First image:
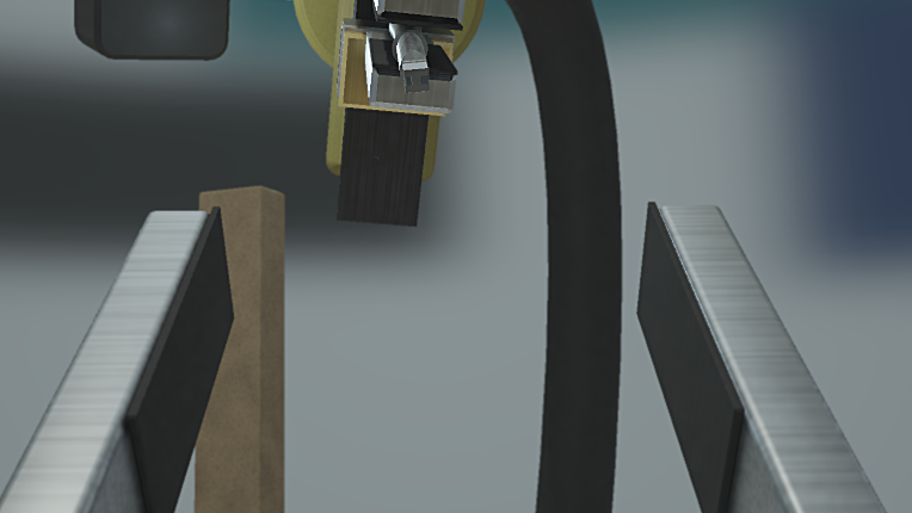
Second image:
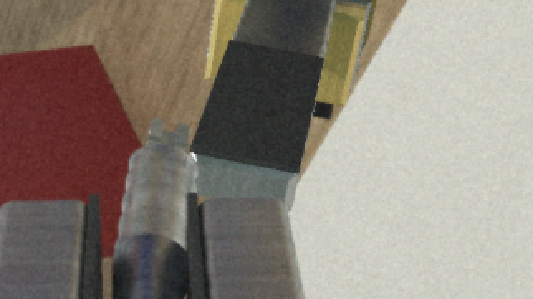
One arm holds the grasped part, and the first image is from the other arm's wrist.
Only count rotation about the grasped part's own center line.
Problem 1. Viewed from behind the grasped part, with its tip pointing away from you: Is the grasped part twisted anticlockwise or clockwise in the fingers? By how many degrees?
10.9 deg clockwise
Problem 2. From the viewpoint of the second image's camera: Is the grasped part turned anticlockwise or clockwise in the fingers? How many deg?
10.9 deg clockwise
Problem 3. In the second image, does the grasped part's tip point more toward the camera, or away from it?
away
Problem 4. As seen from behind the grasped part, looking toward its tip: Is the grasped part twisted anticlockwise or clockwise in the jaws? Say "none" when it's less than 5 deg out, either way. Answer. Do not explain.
clockwise
